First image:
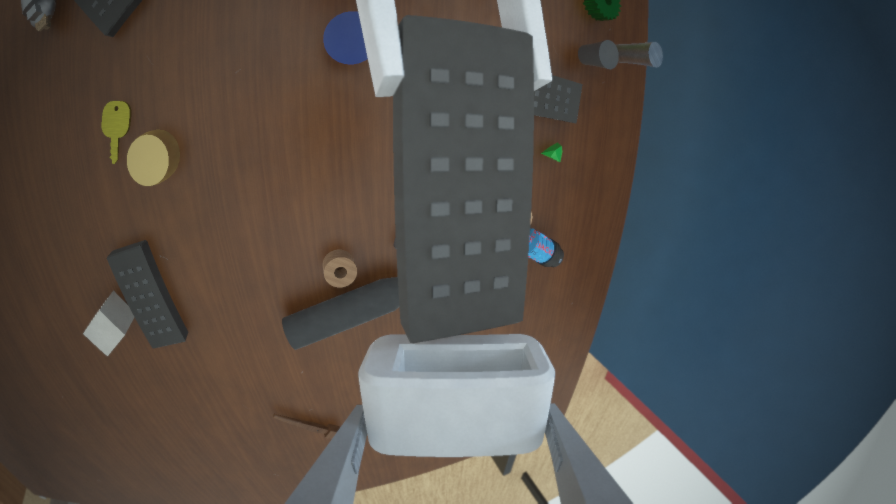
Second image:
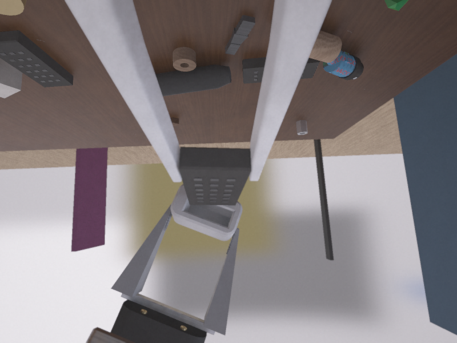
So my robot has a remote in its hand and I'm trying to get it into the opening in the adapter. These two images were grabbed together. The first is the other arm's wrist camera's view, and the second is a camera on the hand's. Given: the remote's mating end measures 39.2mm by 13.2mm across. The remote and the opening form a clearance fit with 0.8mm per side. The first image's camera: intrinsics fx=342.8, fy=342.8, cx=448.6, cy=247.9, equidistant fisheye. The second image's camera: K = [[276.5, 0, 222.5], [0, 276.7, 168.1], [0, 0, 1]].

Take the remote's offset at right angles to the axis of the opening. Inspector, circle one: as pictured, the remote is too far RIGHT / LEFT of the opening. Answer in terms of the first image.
Left

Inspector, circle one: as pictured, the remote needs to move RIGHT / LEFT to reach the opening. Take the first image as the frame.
Right

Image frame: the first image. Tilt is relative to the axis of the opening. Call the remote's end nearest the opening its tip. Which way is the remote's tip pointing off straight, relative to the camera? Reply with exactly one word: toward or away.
away

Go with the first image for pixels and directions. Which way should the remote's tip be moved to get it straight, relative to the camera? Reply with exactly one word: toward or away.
toward

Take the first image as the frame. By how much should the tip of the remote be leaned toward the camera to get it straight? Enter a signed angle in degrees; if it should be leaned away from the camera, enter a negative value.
4.9°

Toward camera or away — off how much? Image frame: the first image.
9.9 mm away from the camera.

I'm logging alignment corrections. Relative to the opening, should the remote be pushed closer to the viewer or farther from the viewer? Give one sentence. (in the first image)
It should be pushed closer to the viewer.

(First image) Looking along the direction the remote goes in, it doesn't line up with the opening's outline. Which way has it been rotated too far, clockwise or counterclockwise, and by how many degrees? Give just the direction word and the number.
counterclockwise 20.0

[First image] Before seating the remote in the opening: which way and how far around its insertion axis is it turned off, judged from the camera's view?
counterclockwise 20.0°
